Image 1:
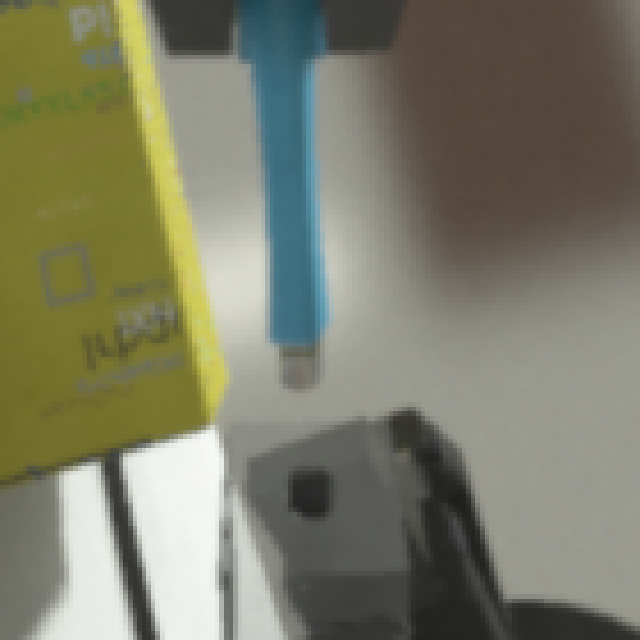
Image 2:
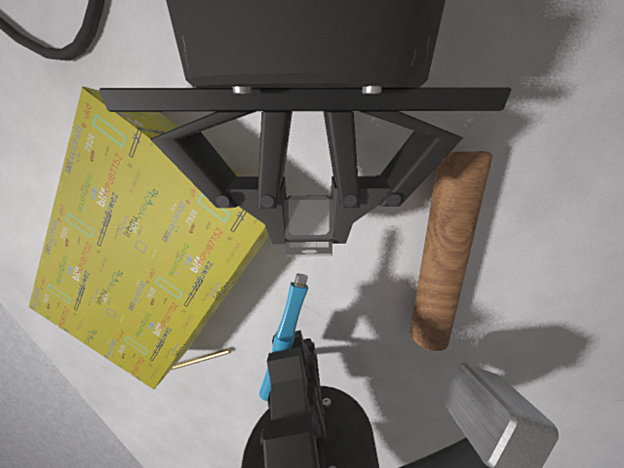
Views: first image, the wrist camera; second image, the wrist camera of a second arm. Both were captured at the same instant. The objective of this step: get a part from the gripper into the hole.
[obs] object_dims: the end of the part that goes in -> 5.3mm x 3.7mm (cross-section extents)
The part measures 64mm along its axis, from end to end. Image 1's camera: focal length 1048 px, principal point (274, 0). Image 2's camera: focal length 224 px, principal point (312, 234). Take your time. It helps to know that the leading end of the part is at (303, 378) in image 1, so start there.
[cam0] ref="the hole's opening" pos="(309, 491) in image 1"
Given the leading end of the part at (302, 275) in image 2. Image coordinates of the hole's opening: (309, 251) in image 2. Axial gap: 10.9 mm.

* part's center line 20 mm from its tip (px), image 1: (290, 172)
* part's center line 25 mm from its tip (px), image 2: (288, 324)
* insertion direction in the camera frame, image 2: [-0.01, -0.99, -0.16]
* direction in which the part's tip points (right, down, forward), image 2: [0.27, -0.95, -0.18]
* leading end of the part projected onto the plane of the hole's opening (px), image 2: (302, 251)
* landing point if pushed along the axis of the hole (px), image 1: (306, 466)

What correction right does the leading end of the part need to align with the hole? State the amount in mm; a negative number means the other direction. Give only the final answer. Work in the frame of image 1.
0.3

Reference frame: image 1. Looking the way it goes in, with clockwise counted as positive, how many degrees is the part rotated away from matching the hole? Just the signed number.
+13

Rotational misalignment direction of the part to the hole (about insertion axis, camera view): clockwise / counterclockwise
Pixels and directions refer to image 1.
clockwise

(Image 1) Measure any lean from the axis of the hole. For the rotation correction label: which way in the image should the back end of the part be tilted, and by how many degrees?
Right, 2°

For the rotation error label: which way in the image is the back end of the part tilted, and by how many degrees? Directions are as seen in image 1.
Left, 2°

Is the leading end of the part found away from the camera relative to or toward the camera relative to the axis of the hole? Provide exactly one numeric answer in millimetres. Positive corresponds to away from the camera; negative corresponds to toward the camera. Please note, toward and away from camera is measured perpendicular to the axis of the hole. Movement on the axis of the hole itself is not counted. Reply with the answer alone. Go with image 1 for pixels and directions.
3.1

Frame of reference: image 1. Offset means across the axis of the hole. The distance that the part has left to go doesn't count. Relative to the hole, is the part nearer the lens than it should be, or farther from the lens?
Farther

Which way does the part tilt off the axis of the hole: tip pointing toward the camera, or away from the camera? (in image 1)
toward

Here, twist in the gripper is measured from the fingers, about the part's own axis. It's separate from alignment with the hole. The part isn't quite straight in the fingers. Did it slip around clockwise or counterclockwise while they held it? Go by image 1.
It slipped around clockwise, 13 degrees.
